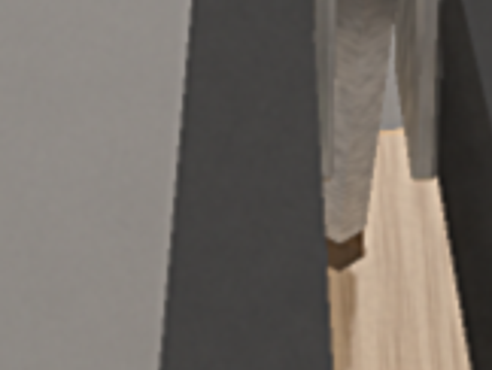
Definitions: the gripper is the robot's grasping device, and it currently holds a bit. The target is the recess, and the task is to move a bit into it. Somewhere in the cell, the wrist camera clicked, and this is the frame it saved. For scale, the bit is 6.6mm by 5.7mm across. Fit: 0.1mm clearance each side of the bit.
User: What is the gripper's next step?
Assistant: Turn the bit 2.1° counterclockwise, as seen from its tail end. Then push it straight in.
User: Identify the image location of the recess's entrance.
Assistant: (337, 242)
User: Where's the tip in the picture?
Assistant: (338, 214)
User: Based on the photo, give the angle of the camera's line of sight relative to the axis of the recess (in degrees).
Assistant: 20.7°
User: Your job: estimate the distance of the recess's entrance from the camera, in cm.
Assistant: 20.3 cm
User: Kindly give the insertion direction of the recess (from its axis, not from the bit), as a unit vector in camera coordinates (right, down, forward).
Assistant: [0.01, 0.52, 0.85]
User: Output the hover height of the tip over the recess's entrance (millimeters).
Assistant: 8 mm
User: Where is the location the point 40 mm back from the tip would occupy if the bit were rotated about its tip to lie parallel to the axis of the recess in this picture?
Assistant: (346, 45)
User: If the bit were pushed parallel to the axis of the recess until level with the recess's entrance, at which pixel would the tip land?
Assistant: (337, 242)
